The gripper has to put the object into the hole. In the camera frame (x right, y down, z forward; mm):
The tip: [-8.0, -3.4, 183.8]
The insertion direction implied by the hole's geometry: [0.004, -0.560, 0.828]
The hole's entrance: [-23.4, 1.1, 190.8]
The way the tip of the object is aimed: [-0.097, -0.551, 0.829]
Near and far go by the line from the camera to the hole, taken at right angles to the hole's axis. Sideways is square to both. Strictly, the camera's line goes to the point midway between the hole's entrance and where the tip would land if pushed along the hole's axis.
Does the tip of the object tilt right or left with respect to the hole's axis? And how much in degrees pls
Left, 6°

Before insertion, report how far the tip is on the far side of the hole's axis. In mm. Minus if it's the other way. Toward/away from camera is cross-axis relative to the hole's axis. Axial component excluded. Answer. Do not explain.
-10

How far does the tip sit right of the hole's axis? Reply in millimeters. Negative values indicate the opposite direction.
14

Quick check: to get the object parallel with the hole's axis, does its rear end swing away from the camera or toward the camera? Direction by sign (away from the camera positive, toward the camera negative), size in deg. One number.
1
